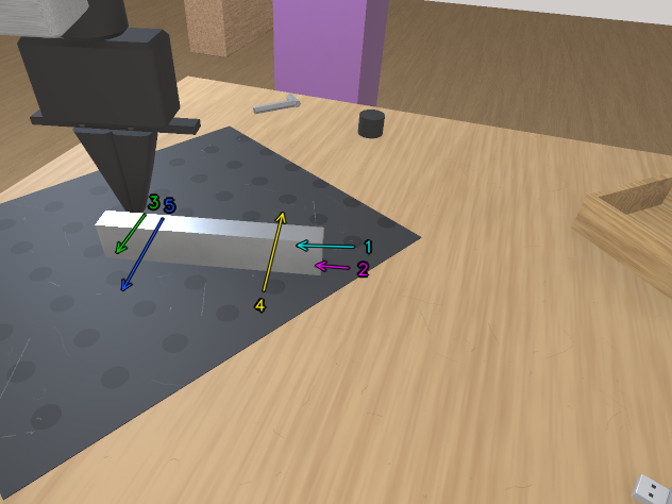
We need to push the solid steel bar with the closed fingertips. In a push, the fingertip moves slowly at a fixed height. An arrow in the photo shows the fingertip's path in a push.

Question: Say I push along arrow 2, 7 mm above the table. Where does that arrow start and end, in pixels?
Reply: From (348, 268) to (316, 265)

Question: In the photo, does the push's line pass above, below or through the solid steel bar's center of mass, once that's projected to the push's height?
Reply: Through it

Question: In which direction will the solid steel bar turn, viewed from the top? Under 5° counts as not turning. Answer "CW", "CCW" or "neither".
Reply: neither
